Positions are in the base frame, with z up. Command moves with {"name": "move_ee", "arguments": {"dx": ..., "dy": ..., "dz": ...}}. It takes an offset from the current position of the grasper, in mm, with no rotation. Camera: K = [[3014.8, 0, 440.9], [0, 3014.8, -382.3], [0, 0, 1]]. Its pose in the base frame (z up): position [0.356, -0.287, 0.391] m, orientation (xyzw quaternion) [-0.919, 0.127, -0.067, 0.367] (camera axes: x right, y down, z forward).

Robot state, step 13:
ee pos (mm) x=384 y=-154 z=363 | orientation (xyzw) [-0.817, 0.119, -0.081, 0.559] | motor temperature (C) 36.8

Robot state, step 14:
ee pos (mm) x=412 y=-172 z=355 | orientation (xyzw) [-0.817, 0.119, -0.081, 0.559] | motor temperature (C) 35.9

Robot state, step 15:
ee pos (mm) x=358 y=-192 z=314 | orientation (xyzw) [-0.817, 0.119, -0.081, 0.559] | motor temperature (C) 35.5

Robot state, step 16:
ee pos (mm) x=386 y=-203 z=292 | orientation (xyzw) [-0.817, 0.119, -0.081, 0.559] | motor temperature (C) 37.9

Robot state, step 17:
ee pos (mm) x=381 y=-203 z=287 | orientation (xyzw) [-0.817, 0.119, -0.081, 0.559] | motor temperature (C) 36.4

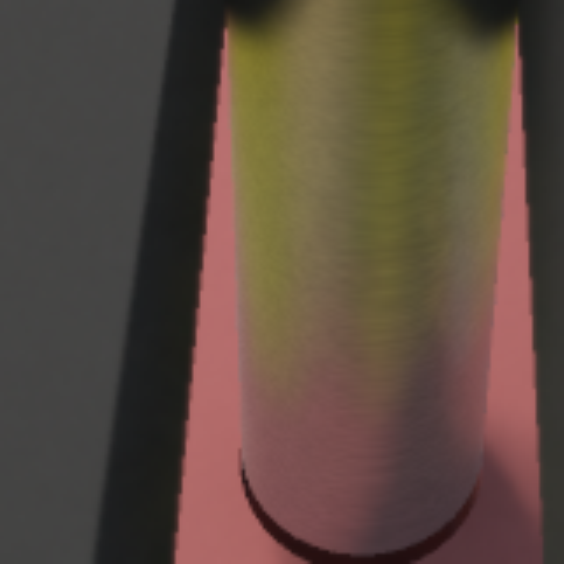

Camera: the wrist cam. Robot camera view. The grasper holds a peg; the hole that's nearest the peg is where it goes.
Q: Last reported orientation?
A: [-0.817, 0.119, -0.081, 0.559]
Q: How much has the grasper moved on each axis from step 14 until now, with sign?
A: x=-31 y=-31 z=-68
